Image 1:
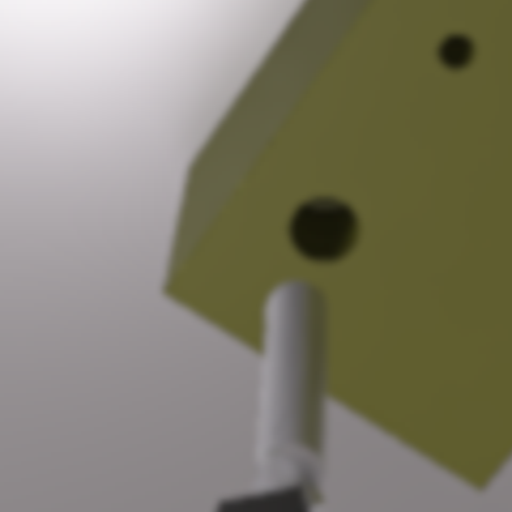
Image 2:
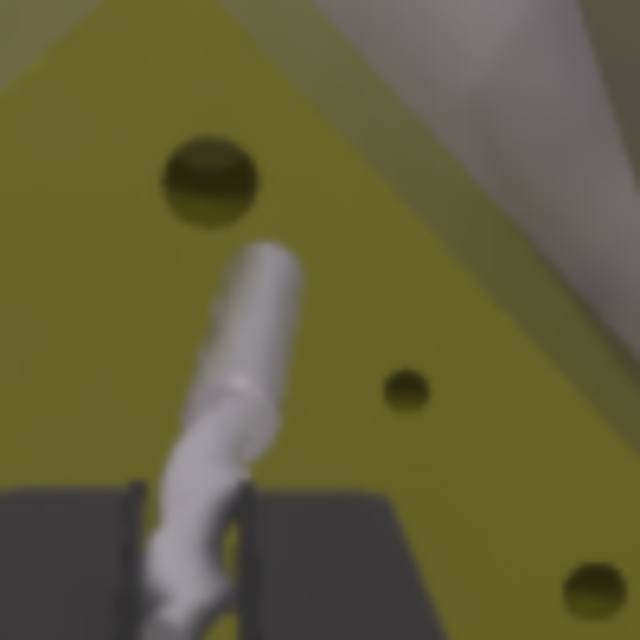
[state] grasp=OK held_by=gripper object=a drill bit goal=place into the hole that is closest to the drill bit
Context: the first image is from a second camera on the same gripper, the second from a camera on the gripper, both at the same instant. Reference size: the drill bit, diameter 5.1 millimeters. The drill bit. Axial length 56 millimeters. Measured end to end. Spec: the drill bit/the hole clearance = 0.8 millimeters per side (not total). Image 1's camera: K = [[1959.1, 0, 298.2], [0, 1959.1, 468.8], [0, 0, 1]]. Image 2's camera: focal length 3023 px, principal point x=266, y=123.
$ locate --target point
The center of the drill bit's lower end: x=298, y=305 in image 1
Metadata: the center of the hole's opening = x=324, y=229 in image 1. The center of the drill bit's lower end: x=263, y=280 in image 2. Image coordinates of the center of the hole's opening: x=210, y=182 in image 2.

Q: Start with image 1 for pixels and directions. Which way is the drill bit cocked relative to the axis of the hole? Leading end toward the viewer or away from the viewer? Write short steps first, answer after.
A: If it were straight, the drill bit would be seen about 24° from end-on
It's seen about 30° from end-on
Its rear end leans 30 - 24 = 6° away from the viewer, so its leading end points toward the viewer
Answer: Toward

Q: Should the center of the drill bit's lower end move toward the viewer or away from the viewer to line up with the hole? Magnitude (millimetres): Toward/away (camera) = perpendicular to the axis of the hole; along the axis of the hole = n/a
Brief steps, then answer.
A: Image 1: leading end at x=298, y=305, hole at x=324, y=229
Image 2: leading end at x=263, y=280, hole at x=210, y=182
Let g be the gap along the axis, d the offset away from image 1's camera, and s the offset to the right in image 1
s ≈ -2.0 mm
In image 1 it looks 6.3 mm out along the axis: 0.37 g + 0.93 d + 0.01 s = 6.3
In image 2 it looks 6.1 mm out along the axis: 0.3 g - 0.26 d + 0.92 s = 6.1
Solving: g = 24.1 mm, d = -2.8 mm
Answer: Away, 2.8 mm
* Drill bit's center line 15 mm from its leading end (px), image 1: x=293, y=402
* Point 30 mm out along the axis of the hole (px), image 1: x=320, y=369
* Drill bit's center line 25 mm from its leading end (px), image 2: x=229, y=421
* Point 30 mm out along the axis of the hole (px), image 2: x=210, y=331
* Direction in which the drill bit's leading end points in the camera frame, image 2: [0.07, -0.26, 0.96]
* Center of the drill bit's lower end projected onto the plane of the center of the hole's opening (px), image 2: x=257, y=166
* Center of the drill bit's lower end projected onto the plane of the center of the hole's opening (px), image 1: x=304, y=200

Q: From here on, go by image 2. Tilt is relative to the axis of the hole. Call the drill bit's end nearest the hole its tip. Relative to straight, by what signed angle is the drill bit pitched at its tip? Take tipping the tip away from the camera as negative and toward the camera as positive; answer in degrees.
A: -2°

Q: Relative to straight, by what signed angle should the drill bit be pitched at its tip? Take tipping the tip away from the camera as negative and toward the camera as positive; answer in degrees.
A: +2°
